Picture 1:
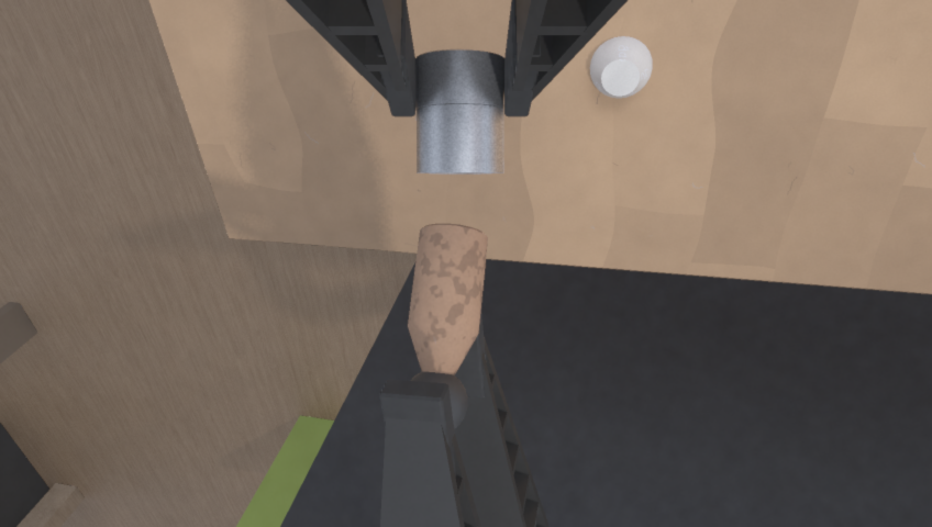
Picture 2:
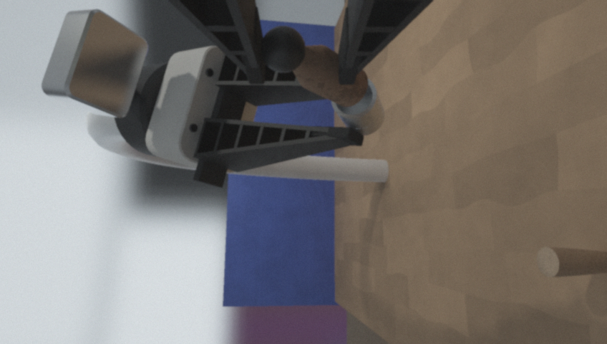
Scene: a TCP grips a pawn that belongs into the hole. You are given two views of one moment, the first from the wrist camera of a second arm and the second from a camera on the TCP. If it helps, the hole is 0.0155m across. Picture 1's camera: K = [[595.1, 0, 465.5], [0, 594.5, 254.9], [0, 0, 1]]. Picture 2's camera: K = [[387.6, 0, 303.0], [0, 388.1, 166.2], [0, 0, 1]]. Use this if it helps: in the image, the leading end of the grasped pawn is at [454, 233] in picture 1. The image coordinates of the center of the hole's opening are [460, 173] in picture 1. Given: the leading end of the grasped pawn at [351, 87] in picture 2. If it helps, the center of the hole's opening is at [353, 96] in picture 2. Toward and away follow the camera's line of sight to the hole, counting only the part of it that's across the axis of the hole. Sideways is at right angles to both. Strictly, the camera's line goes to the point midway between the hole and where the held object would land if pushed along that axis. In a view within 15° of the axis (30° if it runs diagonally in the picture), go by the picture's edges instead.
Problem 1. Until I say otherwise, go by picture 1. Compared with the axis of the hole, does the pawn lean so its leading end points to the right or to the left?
right
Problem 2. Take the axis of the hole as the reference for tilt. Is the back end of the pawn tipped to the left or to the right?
left
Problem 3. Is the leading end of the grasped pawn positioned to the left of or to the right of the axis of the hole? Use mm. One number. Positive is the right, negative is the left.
-1
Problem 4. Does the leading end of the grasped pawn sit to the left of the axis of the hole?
yes
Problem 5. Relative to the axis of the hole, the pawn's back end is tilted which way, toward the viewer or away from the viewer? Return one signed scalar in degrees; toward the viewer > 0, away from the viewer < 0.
21
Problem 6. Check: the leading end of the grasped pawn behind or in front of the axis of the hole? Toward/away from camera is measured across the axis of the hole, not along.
behind
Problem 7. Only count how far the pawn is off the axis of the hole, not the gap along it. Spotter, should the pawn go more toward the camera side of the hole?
Yes
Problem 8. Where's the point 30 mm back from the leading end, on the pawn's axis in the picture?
[438, 369]
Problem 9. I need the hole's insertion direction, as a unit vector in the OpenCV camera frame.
[0.00, -0.99, -0.12]
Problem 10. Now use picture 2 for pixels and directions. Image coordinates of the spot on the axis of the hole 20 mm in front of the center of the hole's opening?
[341, 75]
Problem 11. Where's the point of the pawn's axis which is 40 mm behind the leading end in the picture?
[275, 45]
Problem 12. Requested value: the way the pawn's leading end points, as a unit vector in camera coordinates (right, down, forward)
[0.65, 0.16, 0.74]
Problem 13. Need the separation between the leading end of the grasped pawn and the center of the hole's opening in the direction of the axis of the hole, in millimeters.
13 mm
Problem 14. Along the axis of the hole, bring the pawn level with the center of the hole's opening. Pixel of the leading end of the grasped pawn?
[358, 100]
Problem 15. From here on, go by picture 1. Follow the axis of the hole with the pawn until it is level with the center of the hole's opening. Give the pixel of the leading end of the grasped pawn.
[453, 173]
